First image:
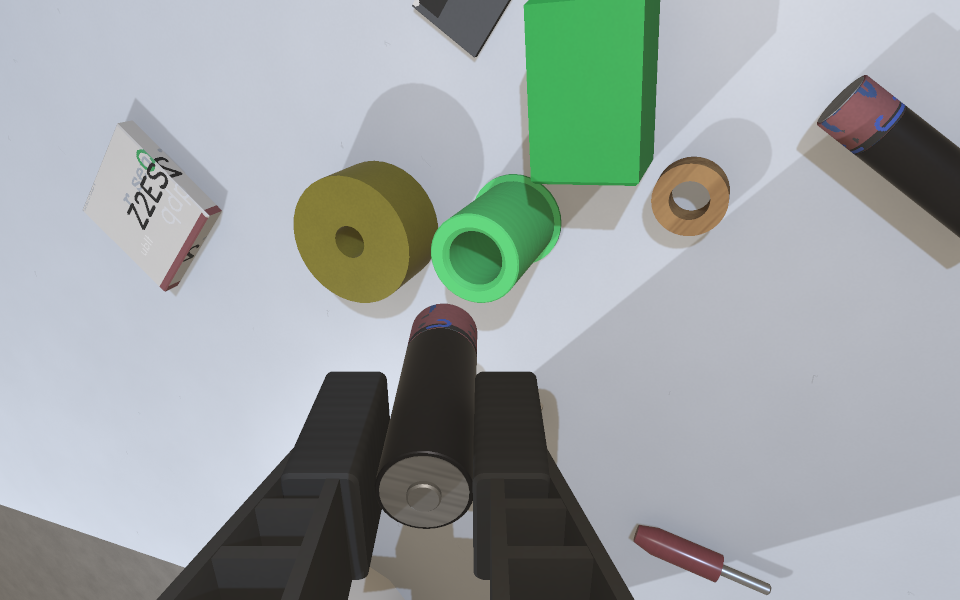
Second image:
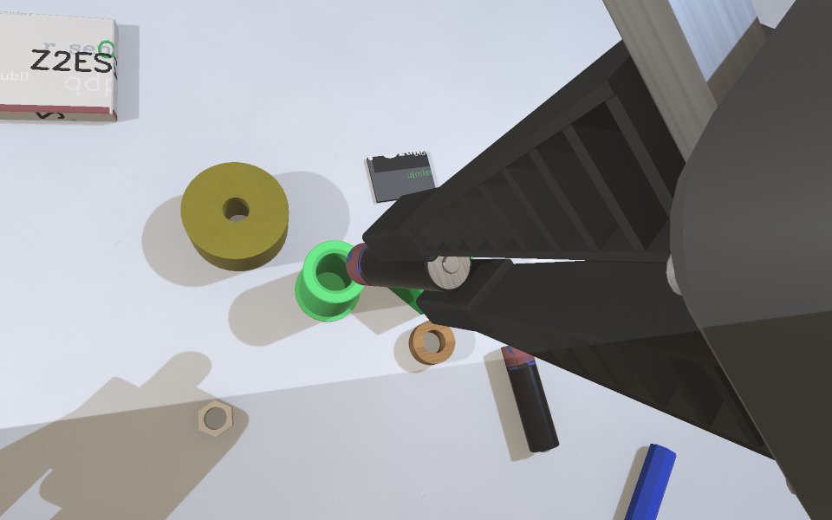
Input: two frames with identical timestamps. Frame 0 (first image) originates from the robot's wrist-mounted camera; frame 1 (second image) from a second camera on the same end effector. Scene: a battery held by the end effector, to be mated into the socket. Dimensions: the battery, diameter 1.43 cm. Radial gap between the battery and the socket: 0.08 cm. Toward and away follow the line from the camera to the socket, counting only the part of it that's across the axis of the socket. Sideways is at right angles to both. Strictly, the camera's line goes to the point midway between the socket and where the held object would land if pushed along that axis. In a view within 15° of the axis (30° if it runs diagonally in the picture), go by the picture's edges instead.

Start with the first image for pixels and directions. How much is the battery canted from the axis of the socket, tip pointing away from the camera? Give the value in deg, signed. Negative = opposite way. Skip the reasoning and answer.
15.5
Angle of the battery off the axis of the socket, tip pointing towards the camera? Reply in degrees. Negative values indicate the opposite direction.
-15.5
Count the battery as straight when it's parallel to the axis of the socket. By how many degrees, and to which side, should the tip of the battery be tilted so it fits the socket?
14.9° to the right
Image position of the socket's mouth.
(473, 260)
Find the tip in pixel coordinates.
(444, 332)
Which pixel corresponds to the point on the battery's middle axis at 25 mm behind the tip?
(436, 396)
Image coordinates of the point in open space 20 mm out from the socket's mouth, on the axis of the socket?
(442, 288)
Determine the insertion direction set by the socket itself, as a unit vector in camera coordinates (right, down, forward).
[0.36, -0.41, 0.84]
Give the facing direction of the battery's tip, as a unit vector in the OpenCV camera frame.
[0.00, -0.42, 0.91]
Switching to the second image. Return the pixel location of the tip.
(365, 264)
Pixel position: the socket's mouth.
(335, 271)
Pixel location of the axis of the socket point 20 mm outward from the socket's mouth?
(341, 258)
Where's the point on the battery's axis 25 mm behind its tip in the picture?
(401, 263)
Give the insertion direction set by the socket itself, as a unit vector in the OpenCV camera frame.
[-0.25, 0.25, 0.94]
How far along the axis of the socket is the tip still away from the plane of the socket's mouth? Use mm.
39 mm
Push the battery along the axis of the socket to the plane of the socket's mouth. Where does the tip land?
(350, 288)
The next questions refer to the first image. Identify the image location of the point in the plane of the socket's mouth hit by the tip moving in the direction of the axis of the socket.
(504, 267)
